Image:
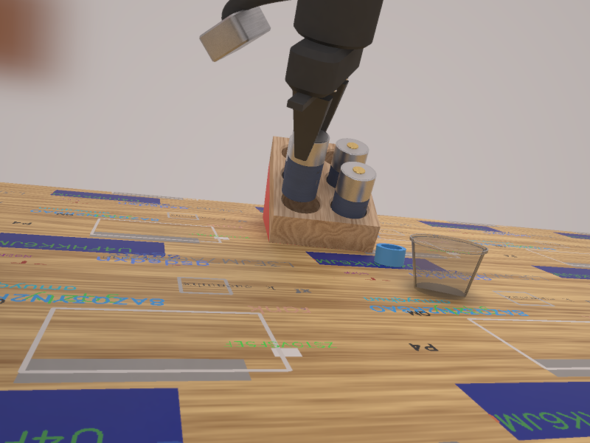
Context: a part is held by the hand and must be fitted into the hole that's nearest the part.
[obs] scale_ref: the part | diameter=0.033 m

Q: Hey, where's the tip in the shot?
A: [298, 192]
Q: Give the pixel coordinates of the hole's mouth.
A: [301, 201]
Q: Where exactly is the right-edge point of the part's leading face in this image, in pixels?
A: [315, 196]
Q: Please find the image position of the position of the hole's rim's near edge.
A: [299, 211]
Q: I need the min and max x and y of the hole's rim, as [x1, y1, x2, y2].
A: [283, 190, 320, 212]
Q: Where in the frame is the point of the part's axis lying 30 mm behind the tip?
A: [304, 164]
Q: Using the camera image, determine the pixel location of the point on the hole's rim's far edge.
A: [303, 191]
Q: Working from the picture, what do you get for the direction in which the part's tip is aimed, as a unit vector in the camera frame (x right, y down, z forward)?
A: [-0.18, 0.80, 0.57]
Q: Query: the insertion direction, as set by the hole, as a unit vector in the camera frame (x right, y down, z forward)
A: [-0.16, 0.79, 0.60]
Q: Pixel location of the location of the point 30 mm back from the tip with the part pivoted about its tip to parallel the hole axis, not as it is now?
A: [304, 165]
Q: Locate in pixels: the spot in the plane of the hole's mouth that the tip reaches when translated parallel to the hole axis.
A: [298, 196]
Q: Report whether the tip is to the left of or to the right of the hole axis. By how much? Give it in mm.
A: left, 4.3 mm
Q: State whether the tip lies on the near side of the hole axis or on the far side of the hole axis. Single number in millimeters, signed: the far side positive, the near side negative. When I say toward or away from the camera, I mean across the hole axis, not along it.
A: 6.9
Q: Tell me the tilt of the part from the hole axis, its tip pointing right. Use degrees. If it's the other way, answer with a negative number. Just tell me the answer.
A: -1
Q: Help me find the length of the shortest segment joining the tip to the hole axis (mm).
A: 8.1 mm
